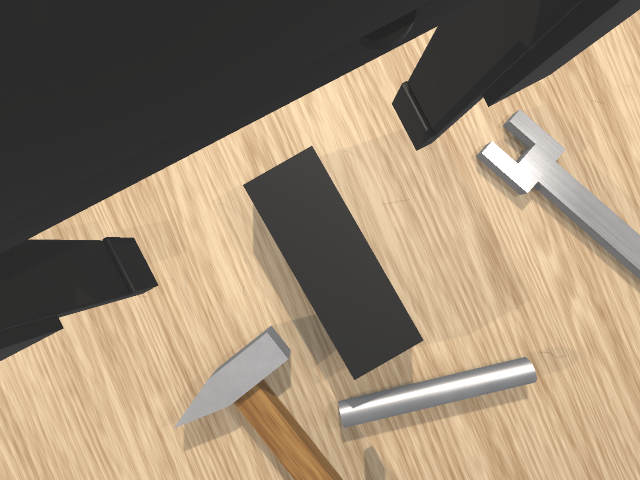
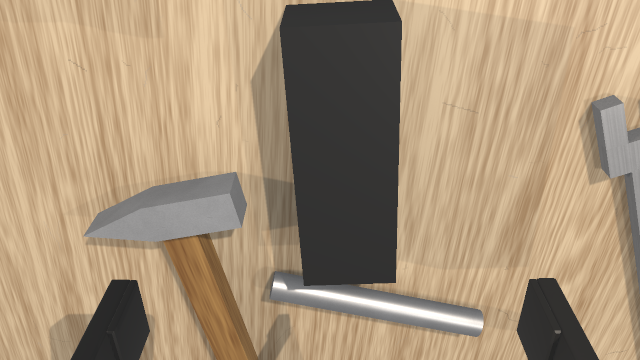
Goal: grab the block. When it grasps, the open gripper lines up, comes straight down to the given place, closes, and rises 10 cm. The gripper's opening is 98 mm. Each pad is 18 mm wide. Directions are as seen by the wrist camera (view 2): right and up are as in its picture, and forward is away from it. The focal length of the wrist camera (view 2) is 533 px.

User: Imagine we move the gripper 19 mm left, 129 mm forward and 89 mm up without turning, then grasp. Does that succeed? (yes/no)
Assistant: no

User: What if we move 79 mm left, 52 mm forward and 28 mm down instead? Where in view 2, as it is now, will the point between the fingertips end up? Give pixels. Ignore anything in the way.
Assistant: (108, 348)

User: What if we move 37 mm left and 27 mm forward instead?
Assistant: (211, 284)
